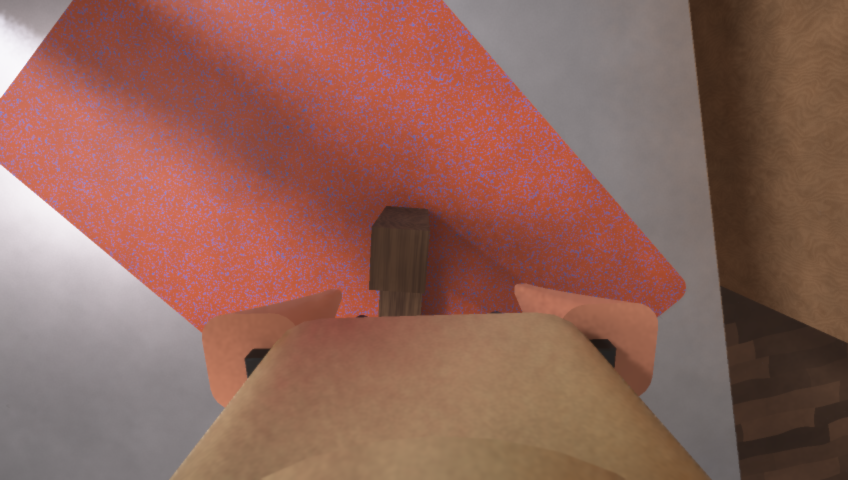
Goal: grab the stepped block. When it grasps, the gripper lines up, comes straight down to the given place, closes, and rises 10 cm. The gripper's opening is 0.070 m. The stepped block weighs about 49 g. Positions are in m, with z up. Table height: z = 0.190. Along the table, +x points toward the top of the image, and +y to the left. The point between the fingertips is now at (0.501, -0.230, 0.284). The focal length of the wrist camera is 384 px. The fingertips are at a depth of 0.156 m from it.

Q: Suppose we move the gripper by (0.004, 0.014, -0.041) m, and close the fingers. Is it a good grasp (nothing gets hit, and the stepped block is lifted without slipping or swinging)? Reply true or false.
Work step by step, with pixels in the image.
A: Open fingertips: (330, 258) and (468, 254)
Their height above the table: 0.053 m
Way in: clear.
The fingers overlap it by 0.016 m from their tips.
Width at the pads: 0.026 m
Once gripped, the pads press on it about 5° from head-on.
Weight: about 49 g
Center of mass: (402, 265), 0.013 m horizontally from the middle of where it's gripped
The pads can hold that.
Answer: true
